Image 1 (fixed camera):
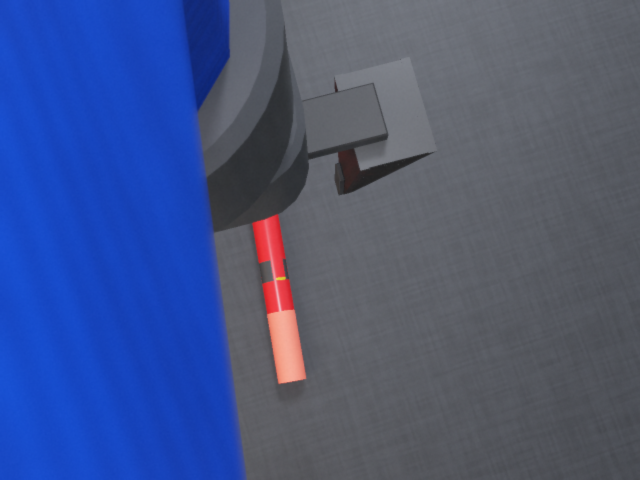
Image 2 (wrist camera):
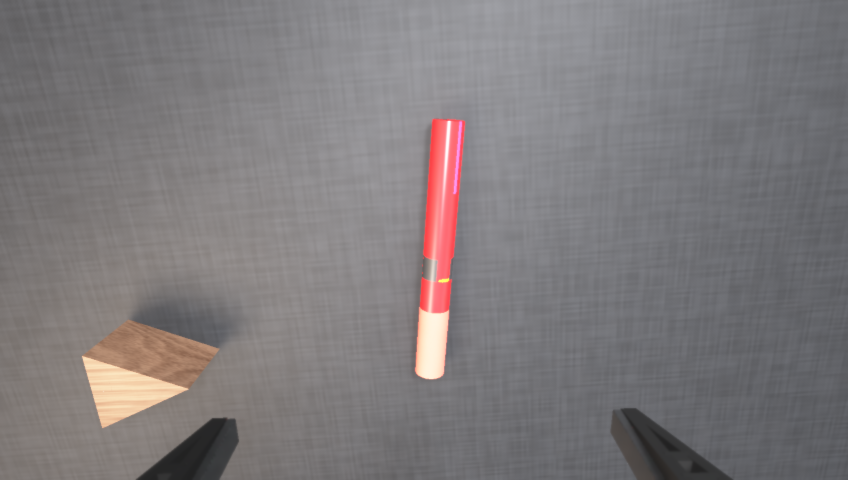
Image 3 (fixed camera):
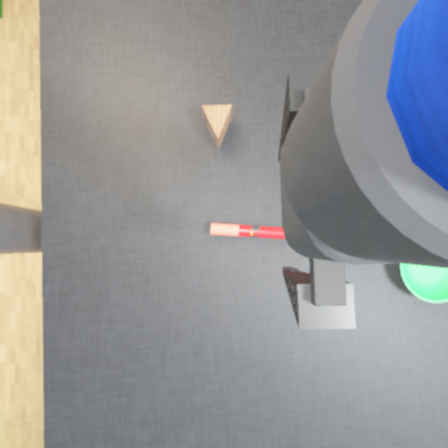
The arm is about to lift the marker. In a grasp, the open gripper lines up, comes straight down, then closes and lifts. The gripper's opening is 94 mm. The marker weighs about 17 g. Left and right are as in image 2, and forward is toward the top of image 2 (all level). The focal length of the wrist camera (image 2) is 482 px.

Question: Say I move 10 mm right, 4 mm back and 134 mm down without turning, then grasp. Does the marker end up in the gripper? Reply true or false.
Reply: false
